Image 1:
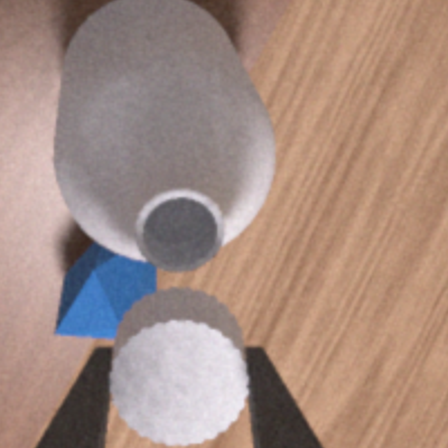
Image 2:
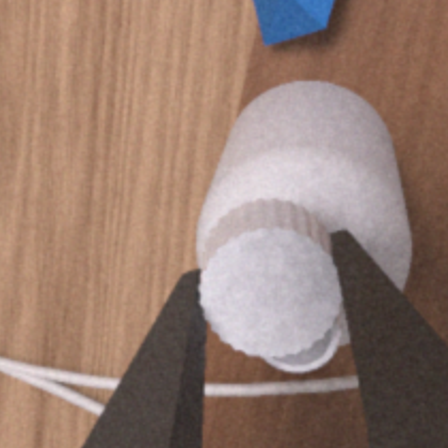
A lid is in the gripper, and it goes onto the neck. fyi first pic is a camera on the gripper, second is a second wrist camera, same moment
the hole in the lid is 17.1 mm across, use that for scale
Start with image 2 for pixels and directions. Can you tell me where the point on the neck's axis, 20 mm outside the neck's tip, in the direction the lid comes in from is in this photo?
[290, 393]

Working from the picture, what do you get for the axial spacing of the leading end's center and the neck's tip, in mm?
7.7

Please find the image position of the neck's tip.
[295, 333]

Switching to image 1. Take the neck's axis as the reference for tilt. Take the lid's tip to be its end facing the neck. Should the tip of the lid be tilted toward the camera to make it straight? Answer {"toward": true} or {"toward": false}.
{"toward": true}

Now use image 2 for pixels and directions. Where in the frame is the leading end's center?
[269, 259]

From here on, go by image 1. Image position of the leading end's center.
[179, 346]

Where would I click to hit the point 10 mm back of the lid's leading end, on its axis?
[179, 376]

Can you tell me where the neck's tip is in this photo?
[180, 232]

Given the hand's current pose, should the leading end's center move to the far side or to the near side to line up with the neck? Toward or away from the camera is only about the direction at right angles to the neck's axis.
Near side

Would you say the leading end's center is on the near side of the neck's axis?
No

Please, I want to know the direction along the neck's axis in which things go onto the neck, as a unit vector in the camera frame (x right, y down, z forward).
[-0.08, -0.27, 0.96]

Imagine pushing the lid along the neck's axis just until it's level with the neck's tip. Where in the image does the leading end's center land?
[175, 324]

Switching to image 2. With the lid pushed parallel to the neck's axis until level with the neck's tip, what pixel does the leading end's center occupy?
[272, 241]
